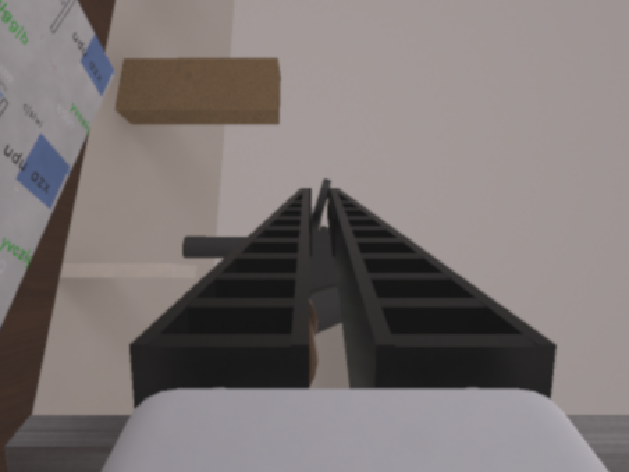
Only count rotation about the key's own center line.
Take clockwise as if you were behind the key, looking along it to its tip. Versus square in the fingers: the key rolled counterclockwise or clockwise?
Clockwise
